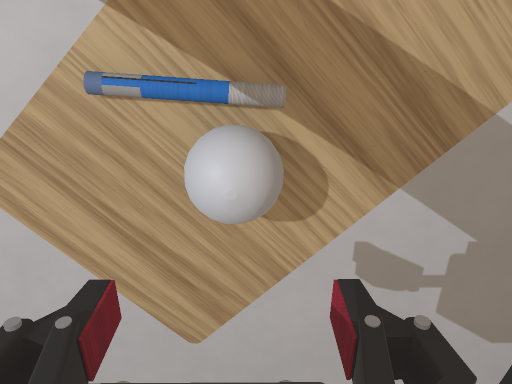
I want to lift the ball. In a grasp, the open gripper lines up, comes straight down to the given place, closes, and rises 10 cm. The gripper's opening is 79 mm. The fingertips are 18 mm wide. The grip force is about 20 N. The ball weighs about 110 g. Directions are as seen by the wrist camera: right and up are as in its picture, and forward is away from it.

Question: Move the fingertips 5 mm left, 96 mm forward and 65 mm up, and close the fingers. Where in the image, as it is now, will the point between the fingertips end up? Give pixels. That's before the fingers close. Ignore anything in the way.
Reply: (229, 152)

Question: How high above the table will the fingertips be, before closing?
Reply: 56 mm

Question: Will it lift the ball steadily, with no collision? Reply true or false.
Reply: false

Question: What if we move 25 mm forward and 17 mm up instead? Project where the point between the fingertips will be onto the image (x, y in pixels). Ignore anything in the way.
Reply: (230, 244)

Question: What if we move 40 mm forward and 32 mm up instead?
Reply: (232, 207)

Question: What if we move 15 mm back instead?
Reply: (221, 311)

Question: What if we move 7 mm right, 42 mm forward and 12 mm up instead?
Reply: (247, 248)

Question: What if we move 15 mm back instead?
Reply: (221, 311)

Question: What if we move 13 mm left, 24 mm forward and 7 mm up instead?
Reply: (200, 267)

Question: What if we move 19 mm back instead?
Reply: (220, 315)

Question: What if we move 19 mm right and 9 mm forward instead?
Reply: (275, 292)
